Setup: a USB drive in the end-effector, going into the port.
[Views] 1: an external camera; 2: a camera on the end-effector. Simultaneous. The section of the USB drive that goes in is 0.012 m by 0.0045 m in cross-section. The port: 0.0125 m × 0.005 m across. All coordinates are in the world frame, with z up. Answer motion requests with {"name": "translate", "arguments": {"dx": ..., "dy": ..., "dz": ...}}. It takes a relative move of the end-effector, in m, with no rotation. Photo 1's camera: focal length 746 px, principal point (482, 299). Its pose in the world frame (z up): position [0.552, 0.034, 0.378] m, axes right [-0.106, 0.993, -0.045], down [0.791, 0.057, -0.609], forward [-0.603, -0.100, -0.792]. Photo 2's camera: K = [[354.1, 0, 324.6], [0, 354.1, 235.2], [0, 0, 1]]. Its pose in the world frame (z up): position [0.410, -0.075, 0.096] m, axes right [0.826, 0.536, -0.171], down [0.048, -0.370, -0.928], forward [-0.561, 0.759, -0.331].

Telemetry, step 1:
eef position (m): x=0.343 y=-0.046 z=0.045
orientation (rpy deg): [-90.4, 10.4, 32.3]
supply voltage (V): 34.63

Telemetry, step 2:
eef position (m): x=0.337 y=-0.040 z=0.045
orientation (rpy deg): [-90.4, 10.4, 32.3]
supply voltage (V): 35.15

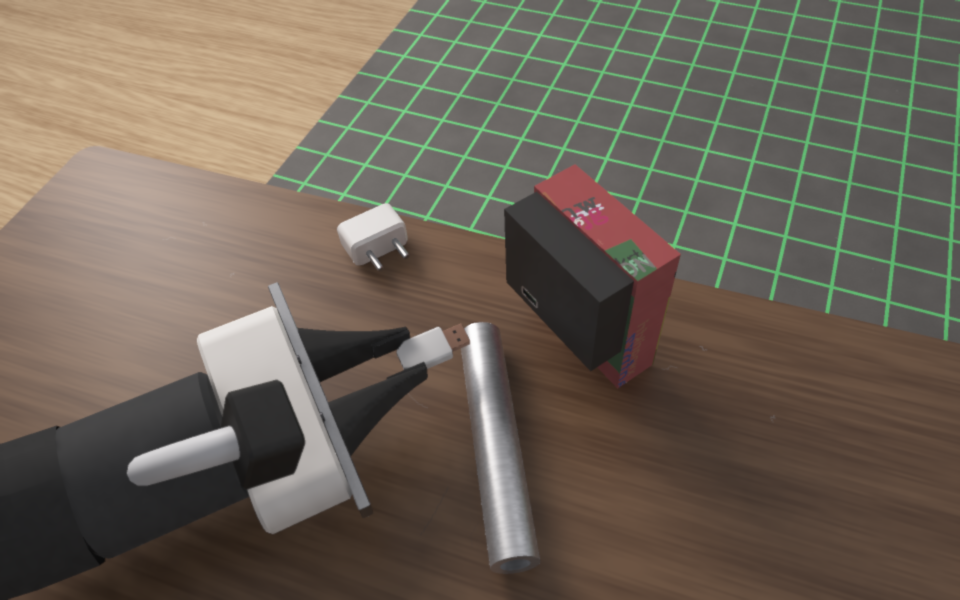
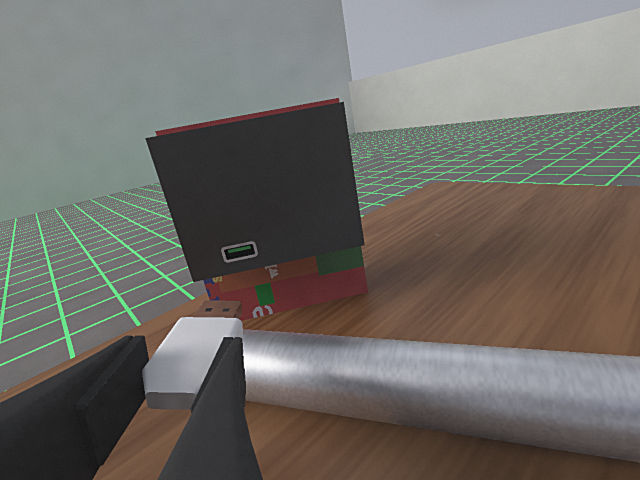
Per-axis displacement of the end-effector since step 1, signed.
x=-0.006 y=0.006 z=0.000
